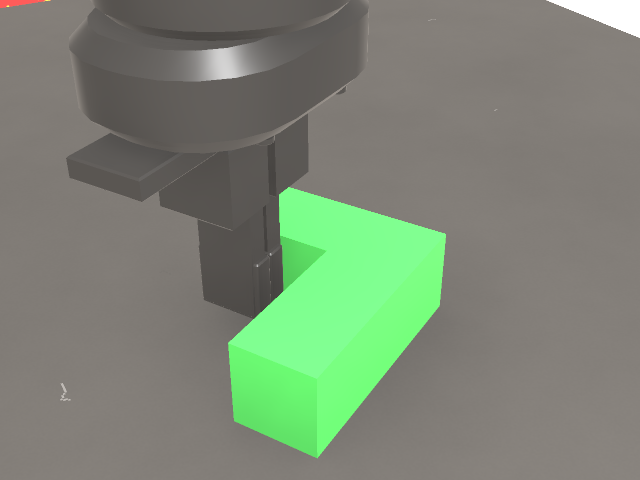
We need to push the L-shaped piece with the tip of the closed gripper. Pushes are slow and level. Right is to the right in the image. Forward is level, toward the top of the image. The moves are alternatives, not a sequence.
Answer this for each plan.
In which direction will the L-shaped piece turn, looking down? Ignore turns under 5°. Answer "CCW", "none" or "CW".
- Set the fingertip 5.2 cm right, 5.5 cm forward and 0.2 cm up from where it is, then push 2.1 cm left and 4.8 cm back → none
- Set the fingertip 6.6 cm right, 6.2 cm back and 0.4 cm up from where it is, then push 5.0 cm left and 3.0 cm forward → CW
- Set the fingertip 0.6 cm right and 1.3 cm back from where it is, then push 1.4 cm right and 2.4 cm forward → CW
